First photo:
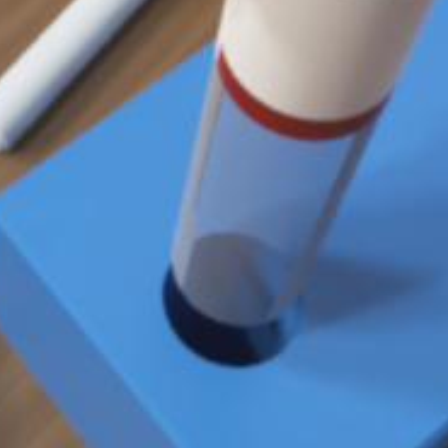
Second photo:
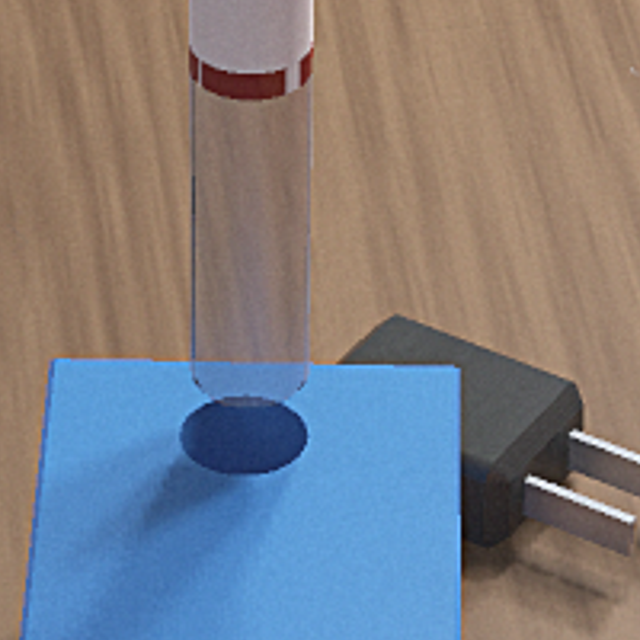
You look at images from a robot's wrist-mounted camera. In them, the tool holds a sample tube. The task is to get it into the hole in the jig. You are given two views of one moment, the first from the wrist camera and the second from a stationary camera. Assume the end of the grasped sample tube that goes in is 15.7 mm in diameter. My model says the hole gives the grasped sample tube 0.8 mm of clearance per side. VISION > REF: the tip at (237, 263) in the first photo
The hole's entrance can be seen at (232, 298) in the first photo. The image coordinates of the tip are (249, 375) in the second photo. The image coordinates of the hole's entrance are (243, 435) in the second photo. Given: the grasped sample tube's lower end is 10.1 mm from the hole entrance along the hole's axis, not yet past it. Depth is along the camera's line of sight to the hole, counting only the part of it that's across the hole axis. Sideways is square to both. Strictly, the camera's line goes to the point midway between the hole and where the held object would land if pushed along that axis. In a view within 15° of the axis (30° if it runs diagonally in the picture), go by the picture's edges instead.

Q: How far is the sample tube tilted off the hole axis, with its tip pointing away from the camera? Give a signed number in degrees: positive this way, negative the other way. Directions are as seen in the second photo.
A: 0
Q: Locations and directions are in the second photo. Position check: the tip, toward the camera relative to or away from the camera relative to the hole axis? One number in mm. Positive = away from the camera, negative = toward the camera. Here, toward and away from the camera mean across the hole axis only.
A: 0
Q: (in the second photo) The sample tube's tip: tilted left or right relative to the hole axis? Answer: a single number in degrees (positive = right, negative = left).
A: 0
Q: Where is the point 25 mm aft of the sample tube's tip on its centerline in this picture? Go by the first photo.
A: (267, 175)
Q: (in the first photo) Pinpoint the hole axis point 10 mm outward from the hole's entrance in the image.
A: (242, 269)
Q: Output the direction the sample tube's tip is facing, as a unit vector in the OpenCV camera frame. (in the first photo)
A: [0.02, 0.55, 0.83]
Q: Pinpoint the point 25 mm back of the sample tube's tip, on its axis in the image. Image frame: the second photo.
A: (250, 223)
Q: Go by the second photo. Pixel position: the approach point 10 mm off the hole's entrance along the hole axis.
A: (243, 376)
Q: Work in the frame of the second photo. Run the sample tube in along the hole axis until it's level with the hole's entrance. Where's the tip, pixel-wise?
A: (249, 435)
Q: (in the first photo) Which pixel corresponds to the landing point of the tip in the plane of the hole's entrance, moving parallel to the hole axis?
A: (228, 292)
